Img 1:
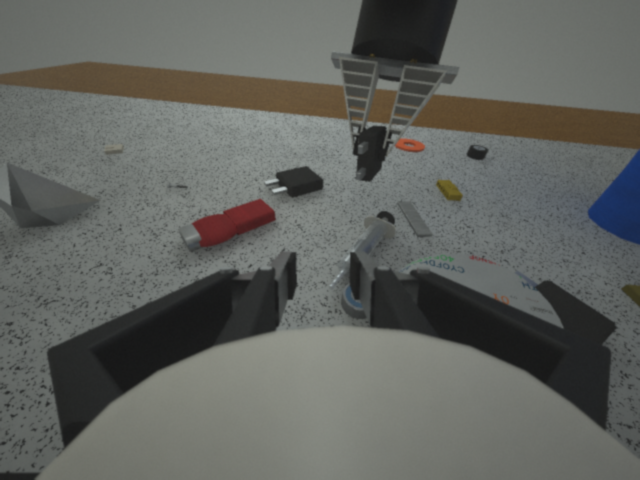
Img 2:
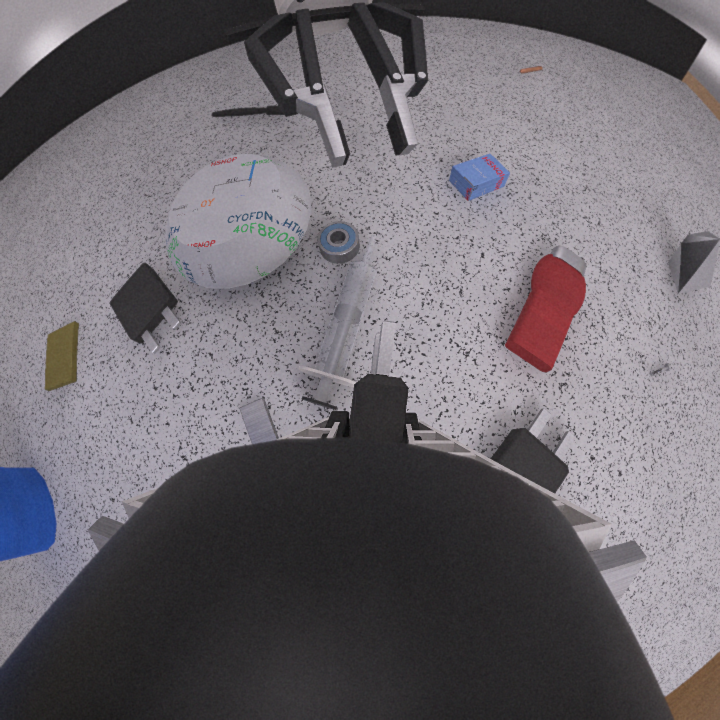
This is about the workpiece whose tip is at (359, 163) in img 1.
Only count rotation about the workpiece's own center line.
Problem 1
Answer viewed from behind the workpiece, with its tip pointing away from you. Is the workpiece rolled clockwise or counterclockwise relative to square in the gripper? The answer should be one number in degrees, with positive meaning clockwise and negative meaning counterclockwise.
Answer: 7
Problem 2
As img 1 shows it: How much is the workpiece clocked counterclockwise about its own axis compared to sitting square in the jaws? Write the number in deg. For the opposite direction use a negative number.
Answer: 7
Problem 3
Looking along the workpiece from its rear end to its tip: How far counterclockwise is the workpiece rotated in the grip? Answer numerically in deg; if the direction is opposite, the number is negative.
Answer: -7
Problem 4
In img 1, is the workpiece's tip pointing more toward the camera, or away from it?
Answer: toward
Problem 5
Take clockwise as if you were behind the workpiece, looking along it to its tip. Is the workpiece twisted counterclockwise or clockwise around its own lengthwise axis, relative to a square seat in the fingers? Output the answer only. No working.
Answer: clockwise
